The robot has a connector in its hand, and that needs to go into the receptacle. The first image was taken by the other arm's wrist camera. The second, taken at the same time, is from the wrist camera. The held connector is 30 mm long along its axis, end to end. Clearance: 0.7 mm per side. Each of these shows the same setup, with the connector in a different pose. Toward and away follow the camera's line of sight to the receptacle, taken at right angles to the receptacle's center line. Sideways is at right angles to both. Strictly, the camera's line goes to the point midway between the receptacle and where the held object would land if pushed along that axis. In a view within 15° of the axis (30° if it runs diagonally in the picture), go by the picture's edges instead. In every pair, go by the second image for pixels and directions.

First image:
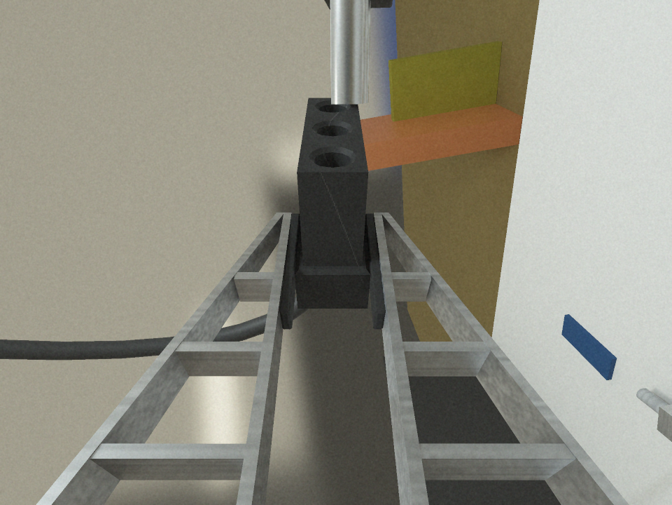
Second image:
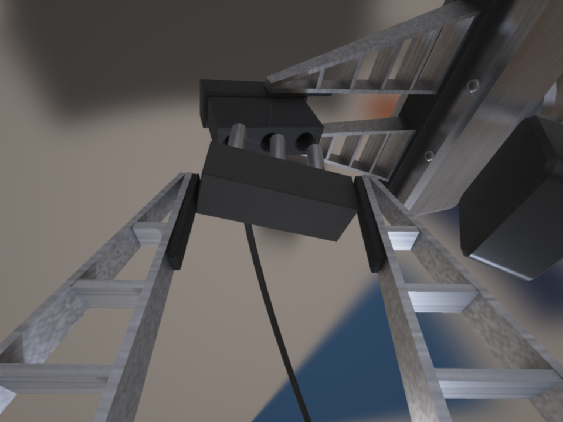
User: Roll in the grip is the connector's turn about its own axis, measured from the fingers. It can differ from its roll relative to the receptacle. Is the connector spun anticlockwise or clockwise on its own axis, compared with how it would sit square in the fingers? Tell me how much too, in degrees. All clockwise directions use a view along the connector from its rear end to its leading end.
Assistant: 16 deg clockwise

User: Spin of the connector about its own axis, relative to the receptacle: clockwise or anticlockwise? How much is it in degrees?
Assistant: 7 deg clockwise
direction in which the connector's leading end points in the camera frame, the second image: [0.01, -0.71, 0.70]

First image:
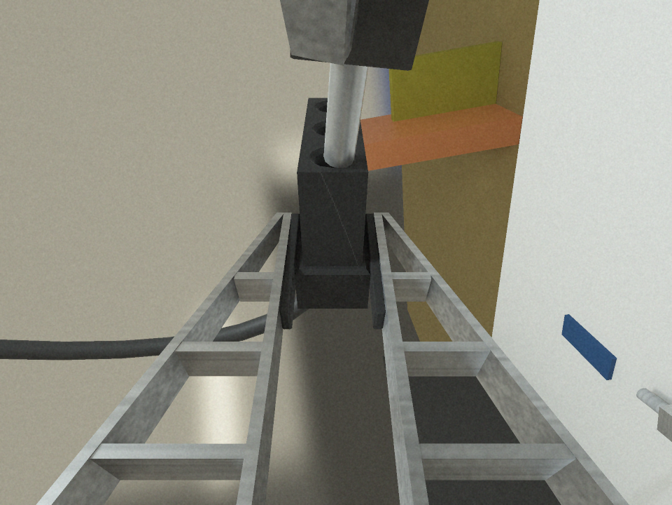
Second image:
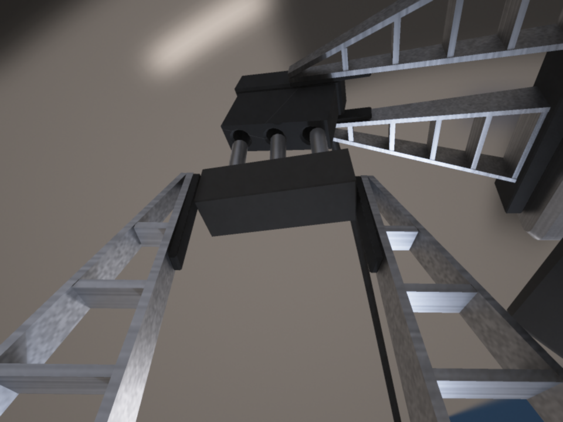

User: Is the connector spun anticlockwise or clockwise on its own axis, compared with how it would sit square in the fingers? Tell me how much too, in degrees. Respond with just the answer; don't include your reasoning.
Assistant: 11 deg anticlockwise

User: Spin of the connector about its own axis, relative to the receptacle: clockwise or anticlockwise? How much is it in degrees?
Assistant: 3 deg clockwise
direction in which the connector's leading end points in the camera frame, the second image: [0.01, -0.71, 0.70]

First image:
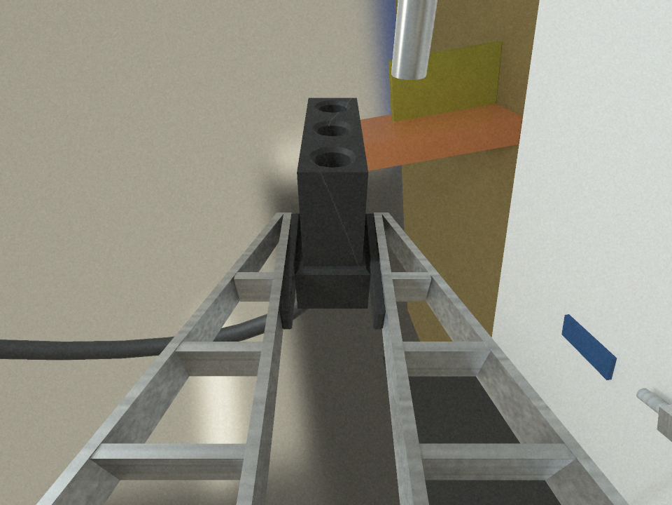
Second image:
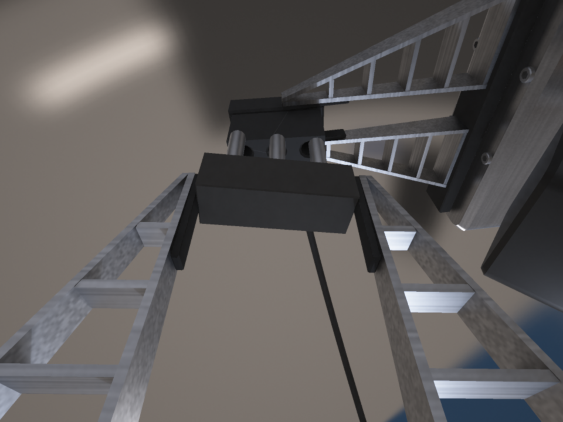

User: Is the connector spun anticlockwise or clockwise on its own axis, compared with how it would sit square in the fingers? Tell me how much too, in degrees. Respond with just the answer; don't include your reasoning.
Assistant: 5 deg clockwise

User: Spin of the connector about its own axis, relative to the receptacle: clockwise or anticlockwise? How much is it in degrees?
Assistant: 10 deg clockwise
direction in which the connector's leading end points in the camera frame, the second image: [0.01, -0.71, 0.70]

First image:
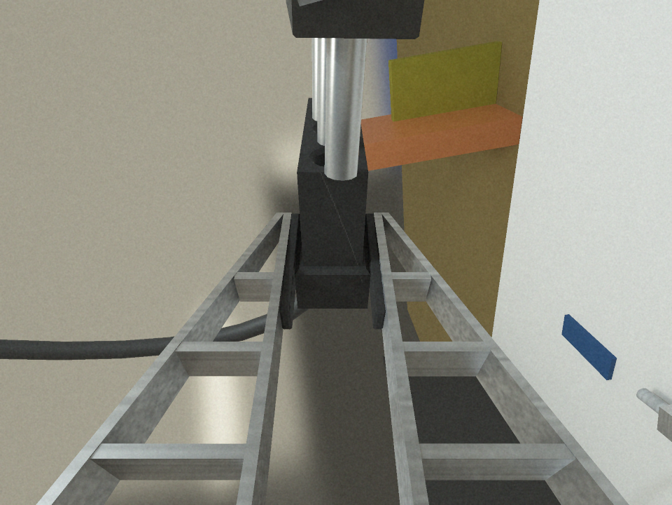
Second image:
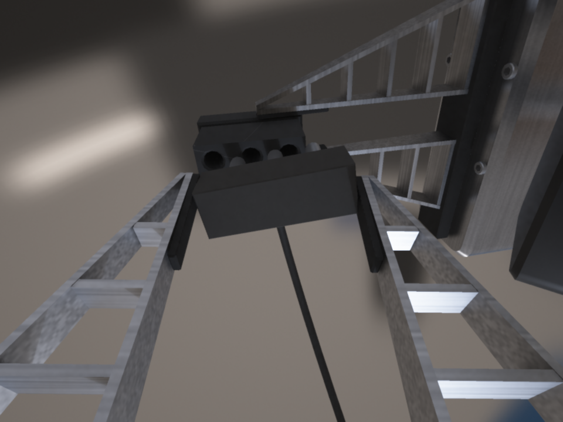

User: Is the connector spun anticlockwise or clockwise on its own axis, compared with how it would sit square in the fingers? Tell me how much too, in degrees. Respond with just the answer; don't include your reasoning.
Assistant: 12 deg anticlockwise

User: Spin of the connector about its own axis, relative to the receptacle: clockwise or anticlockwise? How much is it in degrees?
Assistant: 7 deg anticlockwise
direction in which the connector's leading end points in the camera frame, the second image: [-0.03, -0.51, 0.86]

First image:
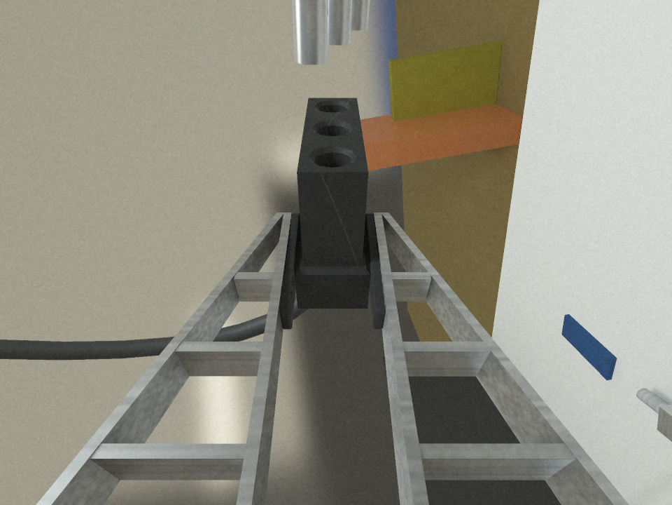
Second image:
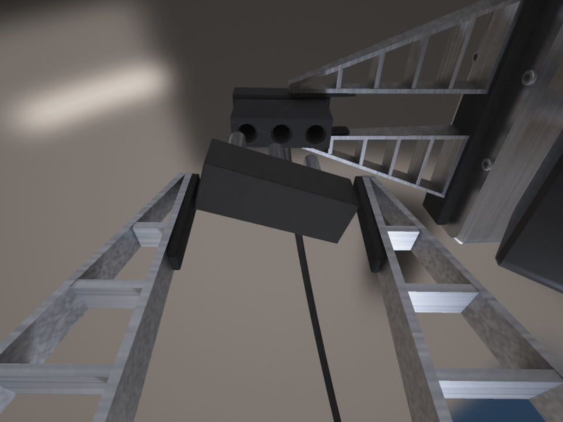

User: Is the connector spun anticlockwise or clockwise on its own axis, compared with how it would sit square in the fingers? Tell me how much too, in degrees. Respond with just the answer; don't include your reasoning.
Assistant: 18 deg clockwise

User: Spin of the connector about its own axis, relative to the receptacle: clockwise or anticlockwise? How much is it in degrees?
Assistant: 18 deg clockwise
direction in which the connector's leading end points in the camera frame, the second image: [-0.03, -0.60, 0.80]

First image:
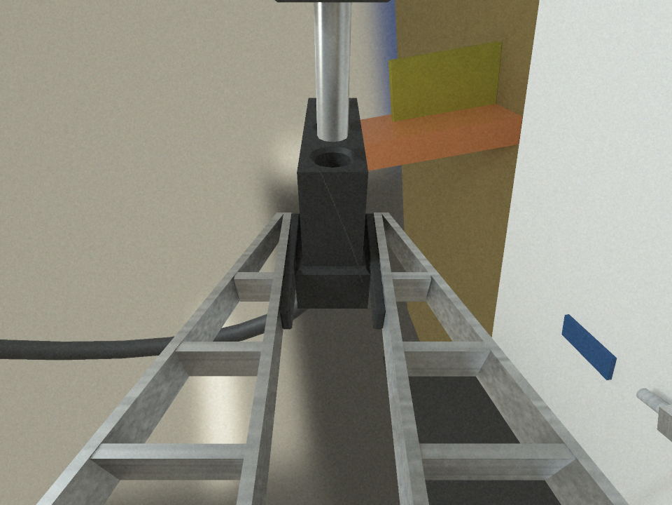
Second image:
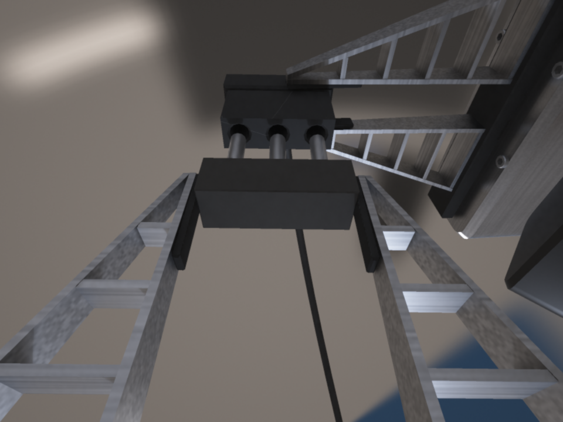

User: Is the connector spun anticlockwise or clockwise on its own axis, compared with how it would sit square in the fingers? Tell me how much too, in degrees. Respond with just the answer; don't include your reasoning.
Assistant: 0 deg

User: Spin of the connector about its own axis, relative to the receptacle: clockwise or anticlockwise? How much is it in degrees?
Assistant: 0 deg
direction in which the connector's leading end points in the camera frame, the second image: [0.01, -0.71, 0.70]
